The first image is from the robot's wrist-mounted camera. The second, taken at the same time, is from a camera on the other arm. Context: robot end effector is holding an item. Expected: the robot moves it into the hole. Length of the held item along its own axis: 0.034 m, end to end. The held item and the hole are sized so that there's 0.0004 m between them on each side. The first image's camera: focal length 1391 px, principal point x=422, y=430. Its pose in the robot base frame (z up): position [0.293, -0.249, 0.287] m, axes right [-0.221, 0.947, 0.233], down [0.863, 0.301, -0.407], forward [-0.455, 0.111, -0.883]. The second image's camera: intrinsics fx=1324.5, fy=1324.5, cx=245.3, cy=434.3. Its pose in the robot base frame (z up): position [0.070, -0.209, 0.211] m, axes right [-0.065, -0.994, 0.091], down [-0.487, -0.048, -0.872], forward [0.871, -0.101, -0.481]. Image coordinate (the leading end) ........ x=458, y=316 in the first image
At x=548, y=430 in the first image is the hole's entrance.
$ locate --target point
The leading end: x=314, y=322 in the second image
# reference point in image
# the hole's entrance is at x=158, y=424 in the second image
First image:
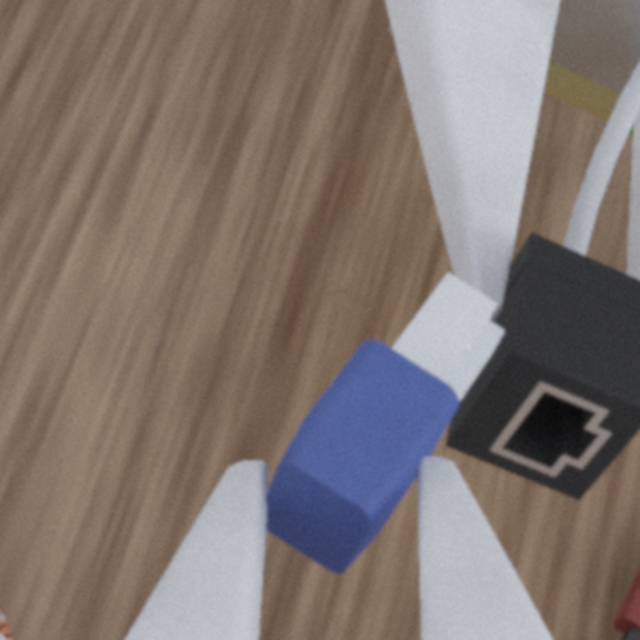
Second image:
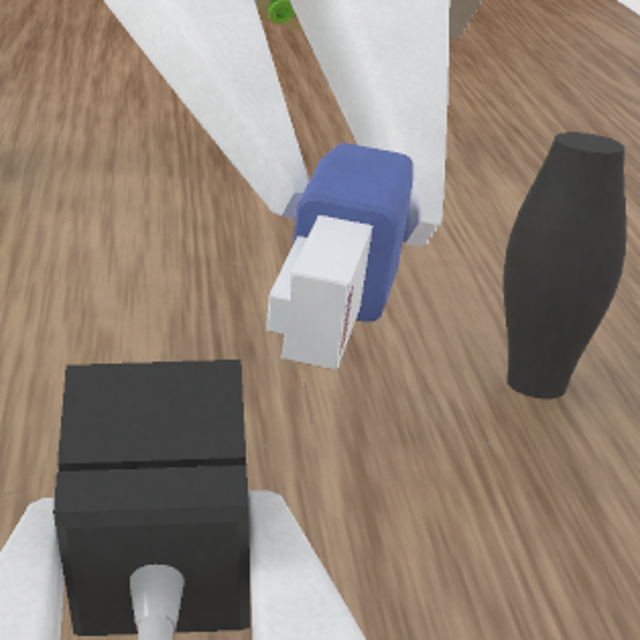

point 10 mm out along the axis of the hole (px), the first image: x=540, y=490
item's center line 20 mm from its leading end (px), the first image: x=375, y=431
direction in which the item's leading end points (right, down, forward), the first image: [0.46, -0.67, 0.58]
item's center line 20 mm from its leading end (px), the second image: x=347, y=243
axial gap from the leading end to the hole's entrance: 2 mm
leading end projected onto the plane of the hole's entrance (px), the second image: x=315, y=333
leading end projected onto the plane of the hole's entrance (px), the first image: x=460, y=306
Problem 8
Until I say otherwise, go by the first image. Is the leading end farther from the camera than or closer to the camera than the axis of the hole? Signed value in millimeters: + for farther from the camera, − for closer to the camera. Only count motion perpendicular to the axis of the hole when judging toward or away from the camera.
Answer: -19
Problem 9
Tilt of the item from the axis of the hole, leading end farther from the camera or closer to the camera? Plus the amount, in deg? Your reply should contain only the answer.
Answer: 3 degrees closer
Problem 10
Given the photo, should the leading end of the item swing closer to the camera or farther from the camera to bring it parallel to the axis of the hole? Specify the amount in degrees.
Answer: 3 degrees farther
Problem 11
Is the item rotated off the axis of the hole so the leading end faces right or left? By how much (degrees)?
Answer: 19 degrees right
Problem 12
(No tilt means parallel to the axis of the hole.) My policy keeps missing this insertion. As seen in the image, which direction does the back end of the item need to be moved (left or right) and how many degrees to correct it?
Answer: Right, 19 degrees
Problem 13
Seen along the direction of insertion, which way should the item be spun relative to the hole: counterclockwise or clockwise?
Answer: It should be spun clockwise.
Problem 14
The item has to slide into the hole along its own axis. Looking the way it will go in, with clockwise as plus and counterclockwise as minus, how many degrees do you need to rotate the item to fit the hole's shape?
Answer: +4°
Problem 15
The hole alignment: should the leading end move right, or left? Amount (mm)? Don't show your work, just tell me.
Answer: 13 mm right
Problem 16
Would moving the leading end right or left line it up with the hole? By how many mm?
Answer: 13 mm right
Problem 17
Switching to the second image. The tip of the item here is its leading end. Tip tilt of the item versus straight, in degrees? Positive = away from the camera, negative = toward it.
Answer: -10°
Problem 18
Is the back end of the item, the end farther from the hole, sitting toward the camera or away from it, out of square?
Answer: Away from it
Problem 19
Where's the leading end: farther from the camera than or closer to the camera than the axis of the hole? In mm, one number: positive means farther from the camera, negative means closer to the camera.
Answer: -13
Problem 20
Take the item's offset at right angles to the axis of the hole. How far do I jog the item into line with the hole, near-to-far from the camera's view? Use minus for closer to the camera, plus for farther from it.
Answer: +13 mm
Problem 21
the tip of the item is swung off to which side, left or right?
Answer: left
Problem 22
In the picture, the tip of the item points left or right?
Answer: left
